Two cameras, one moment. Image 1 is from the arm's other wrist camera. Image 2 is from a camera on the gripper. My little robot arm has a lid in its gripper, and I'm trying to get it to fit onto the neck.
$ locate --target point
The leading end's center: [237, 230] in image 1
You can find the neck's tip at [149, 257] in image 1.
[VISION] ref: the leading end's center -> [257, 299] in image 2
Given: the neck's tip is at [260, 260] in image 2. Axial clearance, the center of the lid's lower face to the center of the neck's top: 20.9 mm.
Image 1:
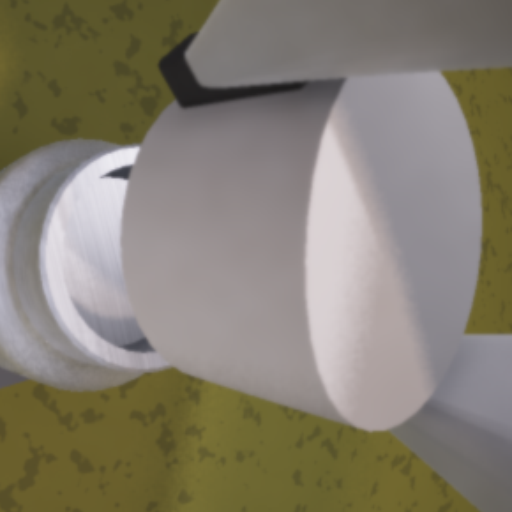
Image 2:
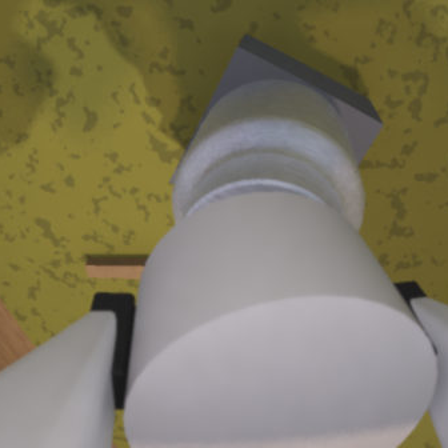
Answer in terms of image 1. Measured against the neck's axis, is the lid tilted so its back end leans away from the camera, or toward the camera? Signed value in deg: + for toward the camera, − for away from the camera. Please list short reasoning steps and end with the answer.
Leading end at [237, 230]
30 mm back along its center line: [406, 239]
If it were straight, that would be at [382, 203]
The difference has a component of 24.2 px away from the camera
At about 5.05 px/mm, that's 24.2 / 5.05 = 4.8 mm
Its back end leans asin(4.8 / 30) = 9° that way, so its leading end points toward the camera
So: -9

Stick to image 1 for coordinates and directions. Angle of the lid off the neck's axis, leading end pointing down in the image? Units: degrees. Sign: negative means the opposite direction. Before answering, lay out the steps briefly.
Leading end at [237, 230]
30 mm back along its center line: [406, 239]
If it were straight, that would be at [382, 203]
The difference has a component of 40.3 px down in the image
At about 8.54 px/mm, that's 40.3 / 8.54 = 4.7 mm
Its back end leans asin(4.7 / 30) = 9° that way, so its leading end points up in the image
So: -9

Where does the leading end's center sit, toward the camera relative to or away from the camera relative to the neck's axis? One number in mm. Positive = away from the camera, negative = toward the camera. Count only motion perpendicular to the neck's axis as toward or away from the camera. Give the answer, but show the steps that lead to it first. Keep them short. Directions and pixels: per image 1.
Image 1: leading end at [237, 230], neck at [149, 257]
Image 2: leading end at [257, 299], neck at [260, 260]
Let g be the gap along the axis, d the offset away from image 1's camera, and s the offset downward in image 1
s ≈ -2.2 mm
In image 1 it looks 14.1 mm out along the axis: 0.48 g + 0.88 d + 0.02 s = 14.1
In image 2 it looks 7.5 mm out along the axis: 0.56 g - 0.71 d + 0.42 s = 7.5
Solving: g = 20.9 mm, d = 4.7 mm
So: 4.7
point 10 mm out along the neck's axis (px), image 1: [178, 253]
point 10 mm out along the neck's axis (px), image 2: [257, 285]
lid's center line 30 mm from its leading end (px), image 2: [285, 416]
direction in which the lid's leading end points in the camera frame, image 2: [0.00, -0.28, 0.96]
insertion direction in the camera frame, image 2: [0.22, -0.32, 0.92]
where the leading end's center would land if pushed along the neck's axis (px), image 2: [265, 242]
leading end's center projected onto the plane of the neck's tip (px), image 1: [169, 241]

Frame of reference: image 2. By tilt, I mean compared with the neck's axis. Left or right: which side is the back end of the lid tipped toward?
Right
